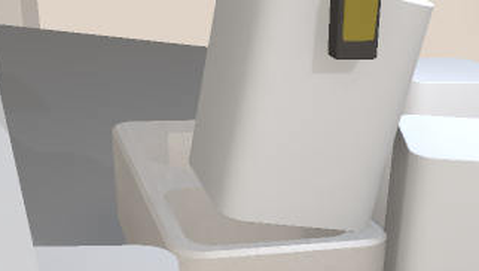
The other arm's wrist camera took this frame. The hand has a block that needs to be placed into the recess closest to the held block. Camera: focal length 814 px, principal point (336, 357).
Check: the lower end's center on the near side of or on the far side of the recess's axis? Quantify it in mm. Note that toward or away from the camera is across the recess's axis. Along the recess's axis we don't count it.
far side, 2.1 mm
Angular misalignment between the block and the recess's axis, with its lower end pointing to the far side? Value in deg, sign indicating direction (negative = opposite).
1.3
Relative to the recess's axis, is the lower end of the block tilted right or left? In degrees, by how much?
left, 10.5°
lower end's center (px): (276, 193)
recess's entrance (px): (252, 211)
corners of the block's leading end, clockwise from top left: (183, 155), (320, 172), (375, 233), (221, 220)
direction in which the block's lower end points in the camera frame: [-0.25, 0.83, 0.50]
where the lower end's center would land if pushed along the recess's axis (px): (276, 210)
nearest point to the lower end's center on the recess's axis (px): (253, 194)
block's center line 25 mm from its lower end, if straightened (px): (279, 121)
